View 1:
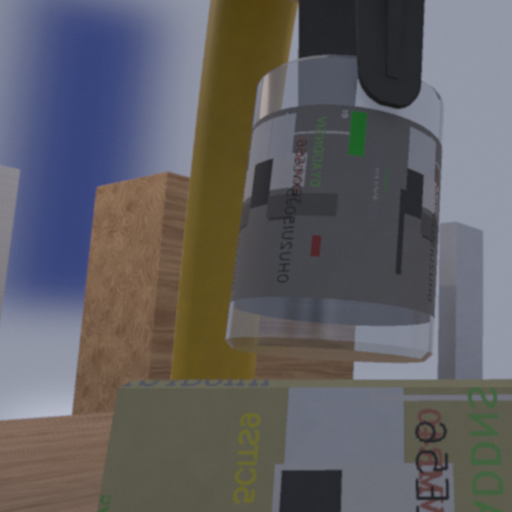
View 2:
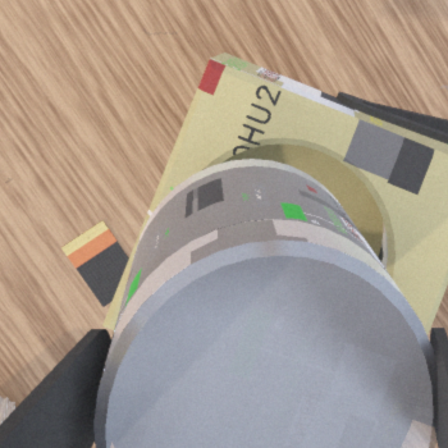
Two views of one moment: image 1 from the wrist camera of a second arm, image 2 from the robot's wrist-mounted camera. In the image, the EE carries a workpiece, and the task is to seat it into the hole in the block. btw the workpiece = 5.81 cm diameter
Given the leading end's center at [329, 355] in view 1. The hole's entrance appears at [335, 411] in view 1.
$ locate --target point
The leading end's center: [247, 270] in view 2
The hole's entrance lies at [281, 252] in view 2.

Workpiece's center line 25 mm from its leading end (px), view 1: [337, 268]
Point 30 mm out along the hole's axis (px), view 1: [338, 302]
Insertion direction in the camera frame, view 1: [0.01, 0.92, -0.40]
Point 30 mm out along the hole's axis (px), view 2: [271, 289]
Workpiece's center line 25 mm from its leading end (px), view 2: [253, 304]
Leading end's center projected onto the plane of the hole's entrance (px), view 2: [254, 251]
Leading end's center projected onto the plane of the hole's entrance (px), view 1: [327, 415]
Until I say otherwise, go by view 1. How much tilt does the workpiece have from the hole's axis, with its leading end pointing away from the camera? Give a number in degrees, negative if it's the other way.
9
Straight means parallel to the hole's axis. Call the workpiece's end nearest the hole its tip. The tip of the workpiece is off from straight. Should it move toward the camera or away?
toward
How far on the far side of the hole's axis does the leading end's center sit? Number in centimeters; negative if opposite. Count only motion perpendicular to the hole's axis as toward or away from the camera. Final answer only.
0.70
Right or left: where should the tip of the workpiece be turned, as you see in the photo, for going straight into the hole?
right
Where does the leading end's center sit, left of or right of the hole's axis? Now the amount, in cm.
0.19 cm left
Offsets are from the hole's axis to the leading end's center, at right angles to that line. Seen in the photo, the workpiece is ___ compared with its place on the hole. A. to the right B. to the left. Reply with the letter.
B
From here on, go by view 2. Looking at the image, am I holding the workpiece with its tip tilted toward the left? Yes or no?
Yes
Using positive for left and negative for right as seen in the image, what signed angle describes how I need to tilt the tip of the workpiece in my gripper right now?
-9°
